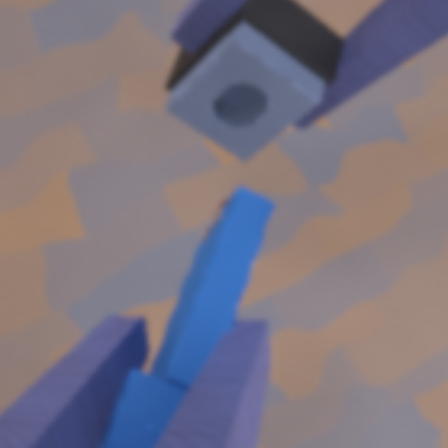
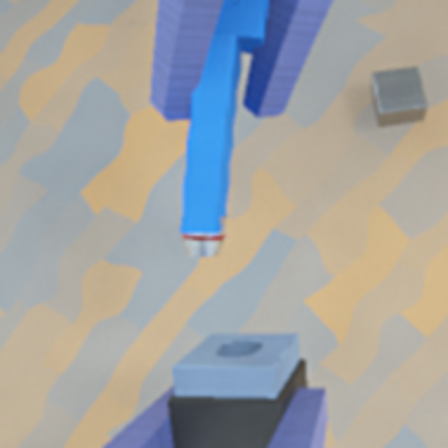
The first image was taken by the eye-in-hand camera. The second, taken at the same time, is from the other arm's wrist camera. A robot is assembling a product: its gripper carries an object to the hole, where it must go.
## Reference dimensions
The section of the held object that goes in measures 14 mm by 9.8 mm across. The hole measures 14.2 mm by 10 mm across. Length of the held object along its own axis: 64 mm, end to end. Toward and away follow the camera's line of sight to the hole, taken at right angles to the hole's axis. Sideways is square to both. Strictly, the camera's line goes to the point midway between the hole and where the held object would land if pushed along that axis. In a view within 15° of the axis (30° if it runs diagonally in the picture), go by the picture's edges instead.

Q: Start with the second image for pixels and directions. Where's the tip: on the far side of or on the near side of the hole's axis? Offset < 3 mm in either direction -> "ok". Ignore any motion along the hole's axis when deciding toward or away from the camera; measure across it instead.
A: far side
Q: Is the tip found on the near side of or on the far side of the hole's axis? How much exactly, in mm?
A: 6.1 mm to the far side
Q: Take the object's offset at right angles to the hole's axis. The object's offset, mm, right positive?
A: -7.1 mm
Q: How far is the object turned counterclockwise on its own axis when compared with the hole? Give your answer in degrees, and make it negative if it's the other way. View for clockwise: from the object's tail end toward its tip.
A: 13.3
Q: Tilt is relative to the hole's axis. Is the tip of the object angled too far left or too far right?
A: Too far left
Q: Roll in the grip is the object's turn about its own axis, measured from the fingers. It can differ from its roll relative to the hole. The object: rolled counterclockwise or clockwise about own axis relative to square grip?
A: clockwise
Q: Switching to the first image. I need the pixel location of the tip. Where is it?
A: (241, 208)
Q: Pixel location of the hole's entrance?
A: (240, 106)
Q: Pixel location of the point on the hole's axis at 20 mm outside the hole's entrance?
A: (220, 171)
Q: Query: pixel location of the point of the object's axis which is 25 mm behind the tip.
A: (206, 302)
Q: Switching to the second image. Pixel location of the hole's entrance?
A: (239, 348)
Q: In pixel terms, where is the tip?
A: (203, 253)
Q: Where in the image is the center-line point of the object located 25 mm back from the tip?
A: (211, 147)
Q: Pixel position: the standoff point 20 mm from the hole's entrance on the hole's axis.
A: (234, 264)
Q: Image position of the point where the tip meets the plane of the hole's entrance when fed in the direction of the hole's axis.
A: (209, 344)
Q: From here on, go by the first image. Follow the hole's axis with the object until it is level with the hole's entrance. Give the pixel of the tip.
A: (260, 135)
